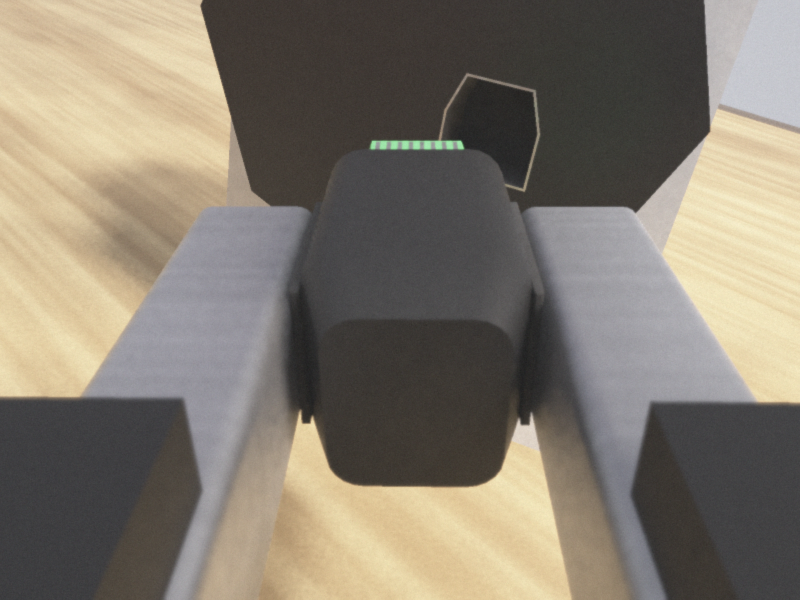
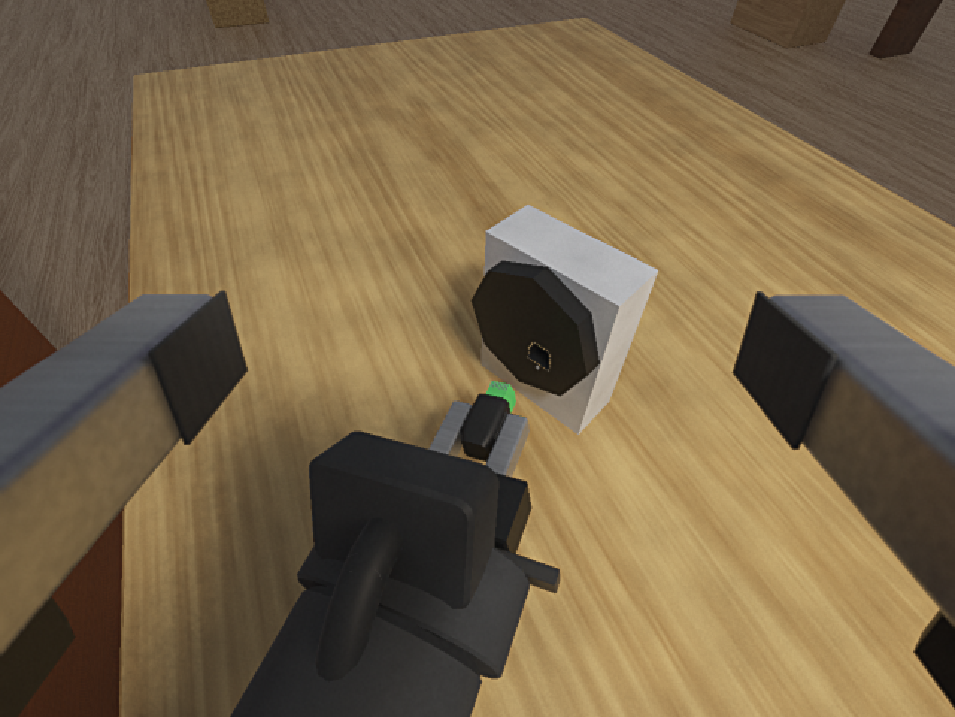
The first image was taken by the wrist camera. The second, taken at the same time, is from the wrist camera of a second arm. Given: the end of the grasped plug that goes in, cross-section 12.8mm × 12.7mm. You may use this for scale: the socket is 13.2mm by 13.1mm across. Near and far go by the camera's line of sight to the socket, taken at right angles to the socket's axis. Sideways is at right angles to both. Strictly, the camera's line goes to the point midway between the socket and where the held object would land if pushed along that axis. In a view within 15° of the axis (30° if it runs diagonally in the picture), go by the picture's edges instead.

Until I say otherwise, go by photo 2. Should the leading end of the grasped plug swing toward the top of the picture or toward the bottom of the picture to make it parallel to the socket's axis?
down
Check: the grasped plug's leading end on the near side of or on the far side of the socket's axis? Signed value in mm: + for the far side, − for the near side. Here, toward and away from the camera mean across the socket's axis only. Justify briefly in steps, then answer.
Photo 2: leading end at (502, 390), socket at (539, 355)
Photo 1: leading end at (416, 198), socket at (489, 131)
Let g be the gap along the axis, d the offset away from photo 2's camera, and s the offset downward in photo 2
s ≈ 0.7 mm
In photo 2 it looks 24.2 mm out along the axis: 0.82 g + 0.57 d = 24.2
In photo 1 it looks 10.1 mm out along the axis: 0.31 g + 0.91 d - 0.26 s = 10.1
Solving: g = 28.4 mm, d = 1.6 mm
Answer: +1.6
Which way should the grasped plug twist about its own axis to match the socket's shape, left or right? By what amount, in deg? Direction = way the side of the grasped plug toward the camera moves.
10° right
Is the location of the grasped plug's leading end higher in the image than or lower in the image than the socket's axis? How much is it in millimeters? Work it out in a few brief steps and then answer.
Leading end at (502, 390), socket at (539, 355)
Gap along the axis ≈ 28.3 mm
Pushed straight in, it lands at (539, 357)
Its miss has a component of 1.4 px toward the bottom of the picture
Scale that way ≈ 1.99 px/mm
Offset = 1.4 / 1.99 = 0.7 mm
Answer: 0.7 mm lower
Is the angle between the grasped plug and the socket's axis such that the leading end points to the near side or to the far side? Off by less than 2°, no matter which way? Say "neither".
far side
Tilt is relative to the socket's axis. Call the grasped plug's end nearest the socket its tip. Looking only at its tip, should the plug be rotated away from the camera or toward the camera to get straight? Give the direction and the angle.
Toward the camera, 7°
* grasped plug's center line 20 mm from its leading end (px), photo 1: (415, 293)
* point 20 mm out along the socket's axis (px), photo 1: (444, 165)
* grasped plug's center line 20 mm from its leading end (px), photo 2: (487, 424)
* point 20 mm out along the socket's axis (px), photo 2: (514, 378)
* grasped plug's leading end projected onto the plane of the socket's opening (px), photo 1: (486, 143)
